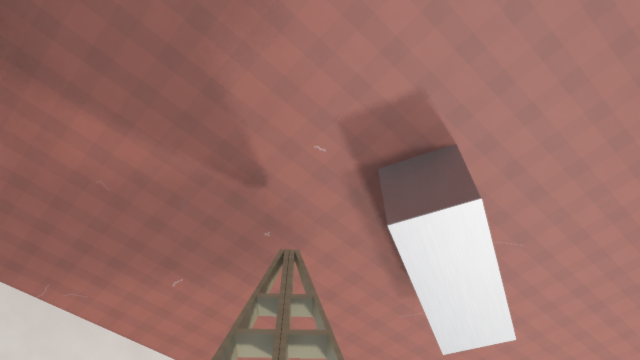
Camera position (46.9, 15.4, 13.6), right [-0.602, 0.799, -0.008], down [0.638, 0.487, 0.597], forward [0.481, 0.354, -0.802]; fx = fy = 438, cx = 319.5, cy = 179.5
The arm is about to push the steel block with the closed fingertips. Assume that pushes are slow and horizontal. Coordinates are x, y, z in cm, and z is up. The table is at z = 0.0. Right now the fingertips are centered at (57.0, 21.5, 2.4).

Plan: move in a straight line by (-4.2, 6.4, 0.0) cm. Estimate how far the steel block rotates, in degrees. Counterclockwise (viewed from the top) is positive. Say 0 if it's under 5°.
-40

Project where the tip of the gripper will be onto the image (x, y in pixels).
(495, 264)

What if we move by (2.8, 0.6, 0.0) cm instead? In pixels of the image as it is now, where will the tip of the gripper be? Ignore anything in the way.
(261, 299)

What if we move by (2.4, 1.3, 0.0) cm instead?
(281, 301)

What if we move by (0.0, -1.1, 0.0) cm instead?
(264, 241)
